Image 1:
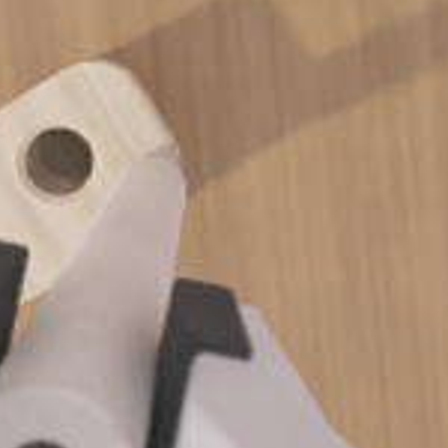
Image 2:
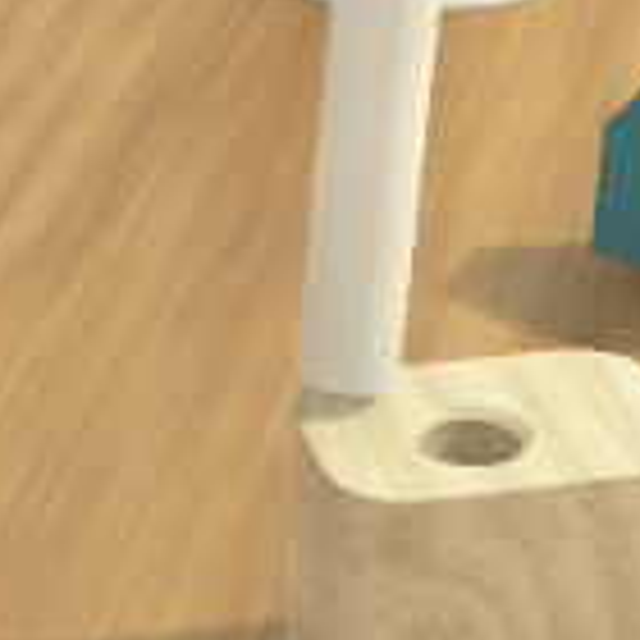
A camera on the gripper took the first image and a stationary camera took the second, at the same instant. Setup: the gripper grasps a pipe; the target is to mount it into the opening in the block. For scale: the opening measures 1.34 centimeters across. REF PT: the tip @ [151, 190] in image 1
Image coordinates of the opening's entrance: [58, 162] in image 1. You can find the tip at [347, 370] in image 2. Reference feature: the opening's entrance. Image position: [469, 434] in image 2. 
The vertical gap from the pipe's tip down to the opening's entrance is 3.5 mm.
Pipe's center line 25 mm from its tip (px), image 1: [141, 216]
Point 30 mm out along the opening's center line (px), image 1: [41, 184]
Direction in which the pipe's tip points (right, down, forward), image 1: [0.03, -0.07, 1.00]
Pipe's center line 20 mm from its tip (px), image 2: [362, 228]
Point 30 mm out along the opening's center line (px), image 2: [478, 218]
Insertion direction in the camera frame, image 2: [-0.02, 0.91, 0.42]
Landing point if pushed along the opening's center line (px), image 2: [346, 395]
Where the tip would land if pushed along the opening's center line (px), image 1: [151, 187]
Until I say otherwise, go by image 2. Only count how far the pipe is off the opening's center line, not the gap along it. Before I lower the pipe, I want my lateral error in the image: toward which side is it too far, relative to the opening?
The left.
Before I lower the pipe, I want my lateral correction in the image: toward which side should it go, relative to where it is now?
The right.
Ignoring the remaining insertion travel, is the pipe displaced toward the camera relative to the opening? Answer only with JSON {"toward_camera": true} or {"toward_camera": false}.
{"toward_camera": false}
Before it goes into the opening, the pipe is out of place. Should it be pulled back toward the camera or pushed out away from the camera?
Pulled back
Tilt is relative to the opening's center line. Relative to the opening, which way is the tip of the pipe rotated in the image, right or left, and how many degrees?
Left, 4.0 degrees
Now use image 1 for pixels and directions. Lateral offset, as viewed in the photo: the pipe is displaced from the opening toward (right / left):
Right
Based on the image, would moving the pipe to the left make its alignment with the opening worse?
No
